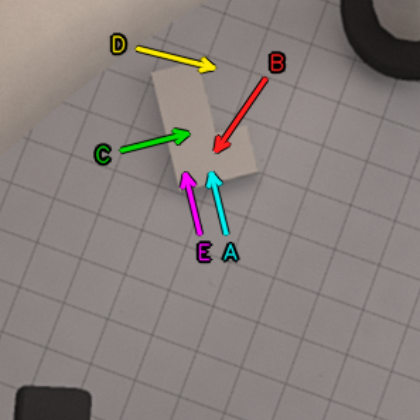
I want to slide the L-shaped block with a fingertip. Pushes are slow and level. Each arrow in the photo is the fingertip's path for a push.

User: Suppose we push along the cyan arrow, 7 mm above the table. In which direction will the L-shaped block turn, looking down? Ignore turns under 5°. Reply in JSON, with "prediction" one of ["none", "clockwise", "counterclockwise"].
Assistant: {"prediction": "none"}
